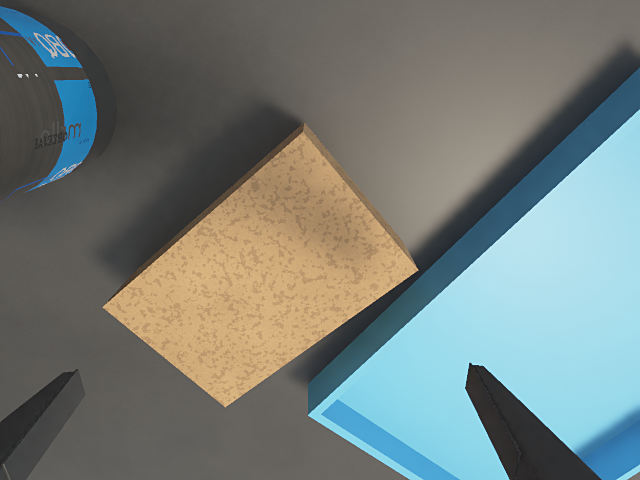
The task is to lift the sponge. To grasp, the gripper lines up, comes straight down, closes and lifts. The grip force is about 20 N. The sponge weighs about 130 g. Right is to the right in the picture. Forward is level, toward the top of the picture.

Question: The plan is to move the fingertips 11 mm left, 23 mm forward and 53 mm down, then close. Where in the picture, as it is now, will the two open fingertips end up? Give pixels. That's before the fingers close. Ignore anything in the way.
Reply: [114, 226] and [394, 223]

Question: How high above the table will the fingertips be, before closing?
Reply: 18 mm

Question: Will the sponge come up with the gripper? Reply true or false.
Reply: false
